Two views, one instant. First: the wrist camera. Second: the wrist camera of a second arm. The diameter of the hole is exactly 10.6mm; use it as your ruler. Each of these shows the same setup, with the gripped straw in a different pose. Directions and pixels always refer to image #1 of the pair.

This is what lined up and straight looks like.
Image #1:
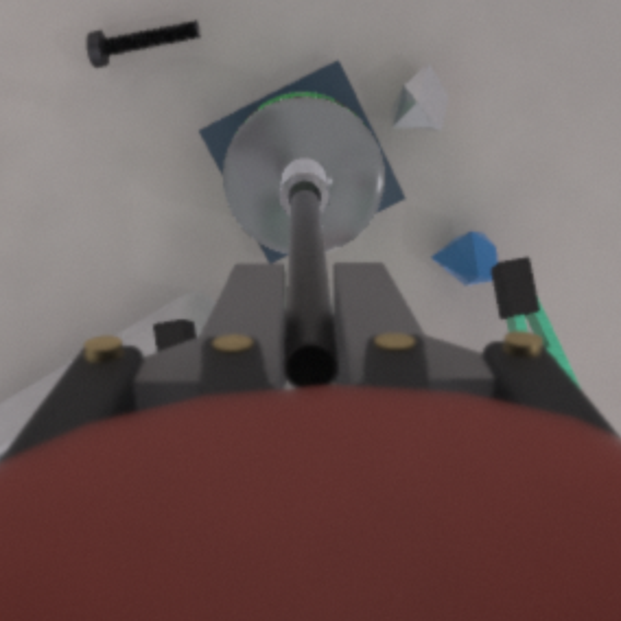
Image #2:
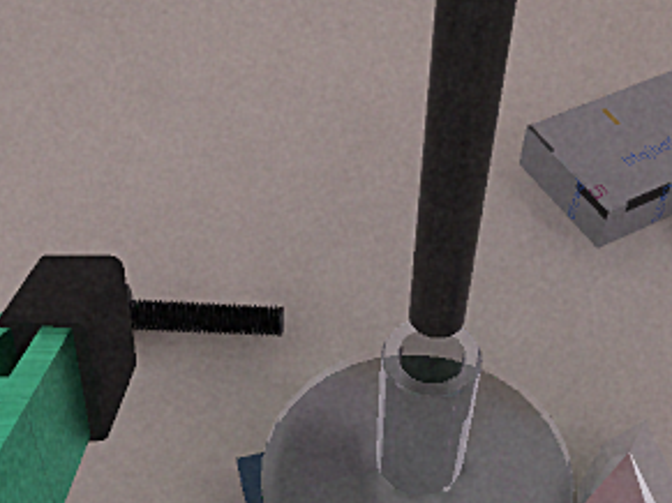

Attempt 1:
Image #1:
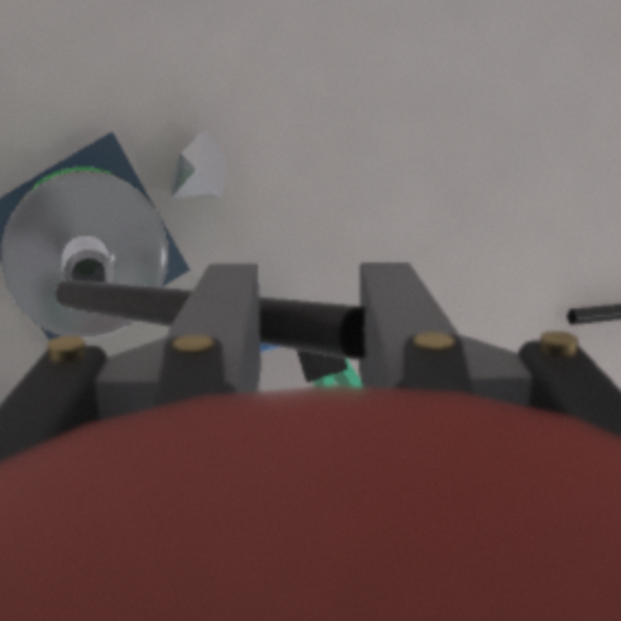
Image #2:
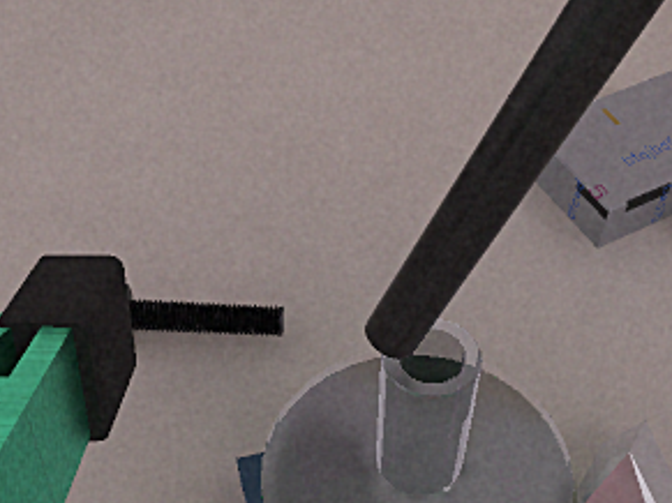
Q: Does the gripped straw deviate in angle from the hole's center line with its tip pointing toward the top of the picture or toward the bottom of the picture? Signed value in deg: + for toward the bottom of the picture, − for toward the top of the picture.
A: 7
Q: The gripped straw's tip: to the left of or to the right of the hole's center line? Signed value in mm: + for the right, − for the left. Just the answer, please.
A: -6.1
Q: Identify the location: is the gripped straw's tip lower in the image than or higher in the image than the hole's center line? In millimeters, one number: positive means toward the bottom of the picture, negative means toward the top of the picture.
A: 3.4
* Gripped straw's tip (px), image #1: x=69, y=293

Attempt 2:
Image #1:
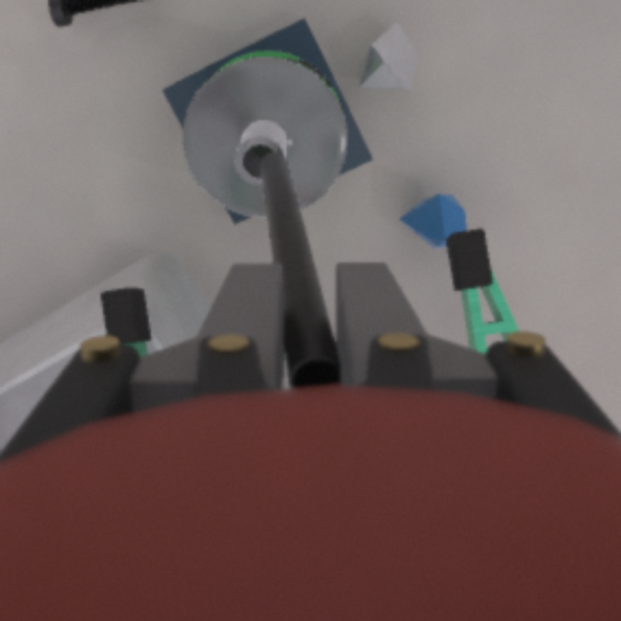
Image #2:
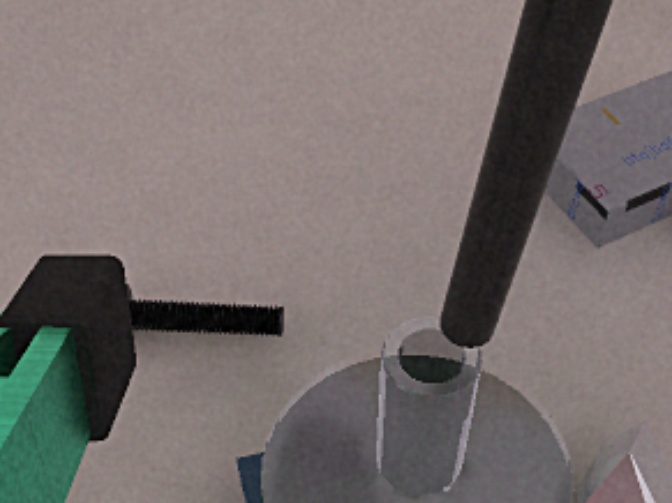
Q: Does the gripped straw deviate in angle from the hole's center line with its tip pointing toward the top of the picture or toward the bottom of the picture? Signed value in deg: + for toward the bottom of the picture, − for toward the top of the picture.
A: -3
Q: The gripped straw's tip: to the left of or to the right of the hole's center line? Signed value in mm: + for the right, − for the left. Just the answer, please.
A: 4.6
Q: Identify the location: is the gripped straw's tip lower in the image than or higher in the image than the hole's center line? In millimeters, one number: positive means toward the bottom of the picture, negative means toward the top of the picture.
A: -0.5
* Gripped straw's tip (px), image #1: x=274, y=165

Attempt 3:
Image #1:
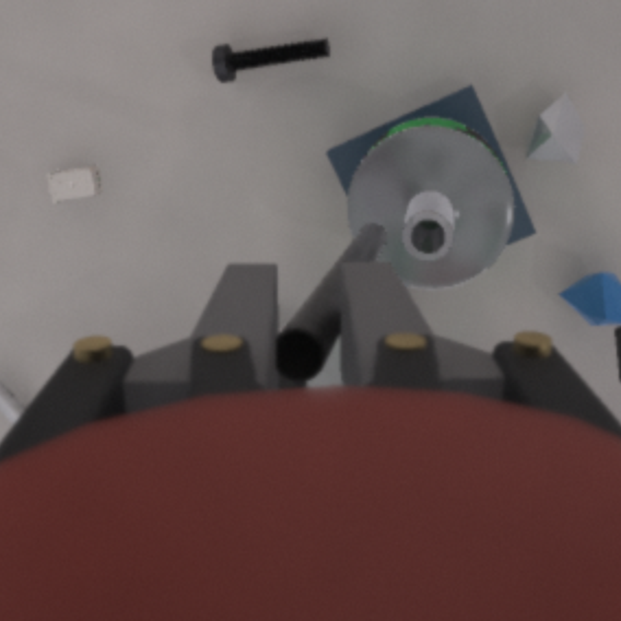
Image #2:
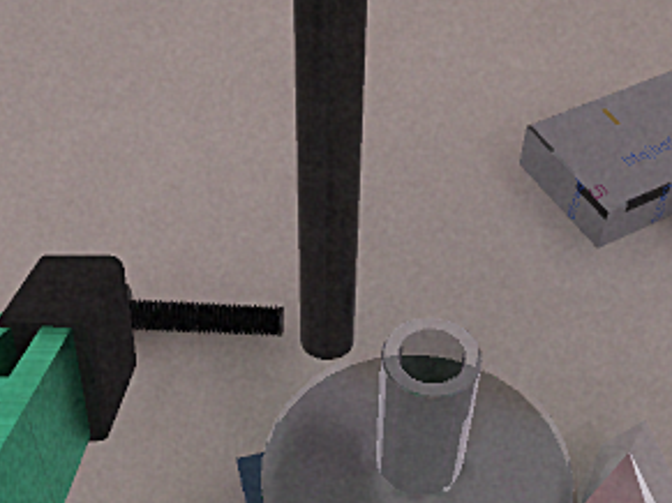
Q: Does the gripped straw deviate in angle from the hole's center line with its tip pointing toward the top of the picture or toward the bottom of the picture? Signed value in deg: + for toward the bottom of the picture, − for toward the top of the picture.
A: 6
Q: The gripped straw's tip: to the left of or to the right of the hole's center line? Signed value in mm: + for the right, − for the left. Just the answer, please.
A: -16.5
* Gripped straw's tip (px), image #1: x=373, y=236

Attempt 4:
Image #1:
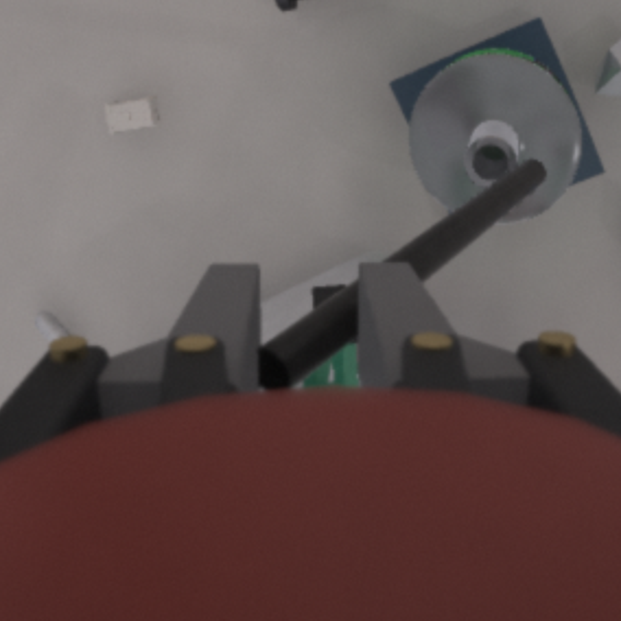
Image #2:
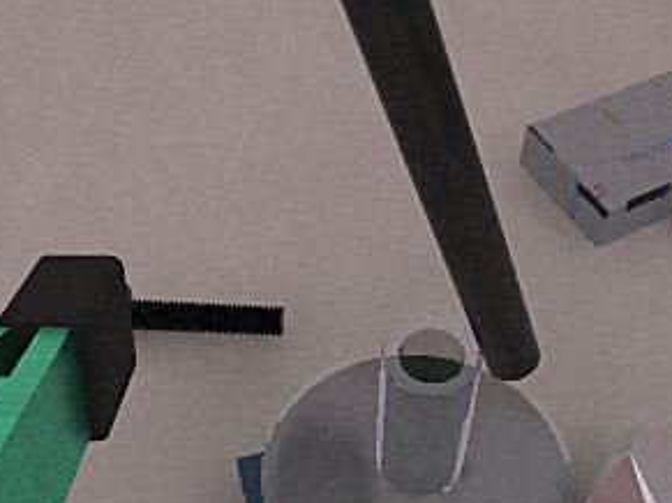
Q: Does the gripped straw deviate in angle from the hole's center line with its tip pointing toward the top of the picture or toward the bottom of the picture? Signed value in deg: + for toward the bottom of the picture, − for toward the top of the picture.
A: -5
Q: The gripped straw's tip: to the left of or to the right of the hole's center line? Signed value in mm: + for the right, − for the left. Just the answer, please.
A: 12.2
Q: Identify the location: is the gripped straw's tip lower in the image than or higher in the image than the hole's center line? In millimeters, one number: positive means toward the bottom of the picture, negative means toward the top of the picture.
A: 0.9
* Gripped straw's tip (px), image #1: x=532, y=173

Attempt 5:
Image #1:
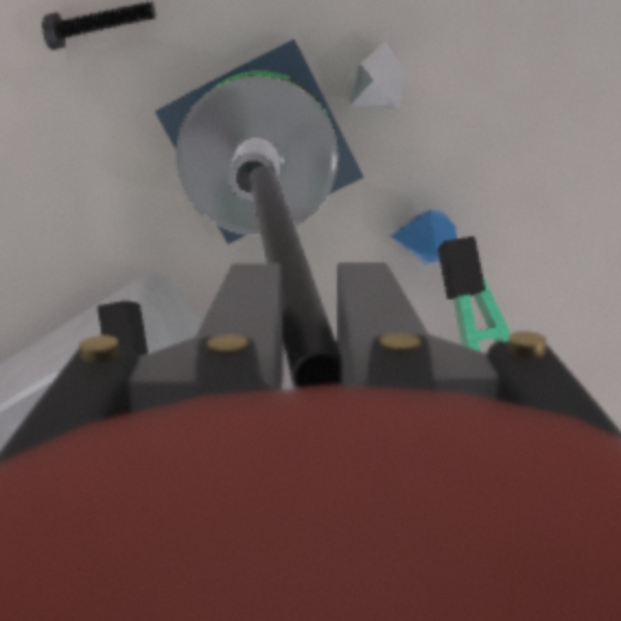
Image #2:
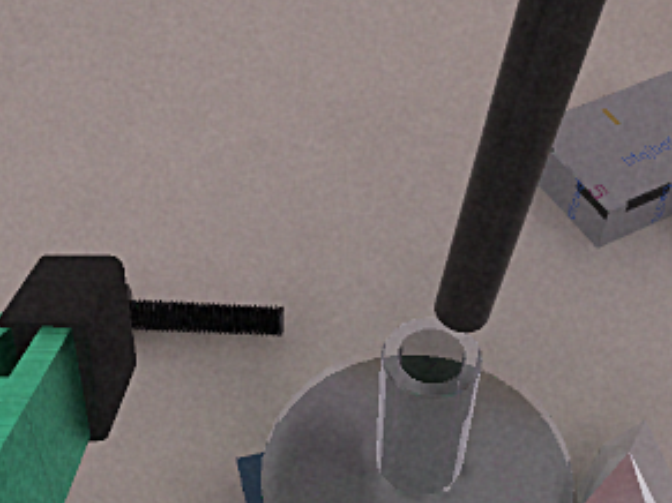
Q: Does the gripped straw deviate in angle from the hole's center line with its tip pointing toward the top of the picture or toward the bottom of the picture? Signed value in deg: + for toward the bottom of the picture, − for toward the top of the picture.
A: -3
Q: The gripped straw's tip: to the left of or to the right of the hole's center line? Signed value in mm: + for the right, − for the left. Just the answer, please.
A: 3.5
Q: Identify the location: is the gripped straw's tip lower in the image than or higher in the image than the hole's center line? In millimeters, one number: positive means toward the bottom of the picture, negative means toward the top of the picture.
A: -1.4
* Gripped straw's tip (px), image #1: x=262, y=179
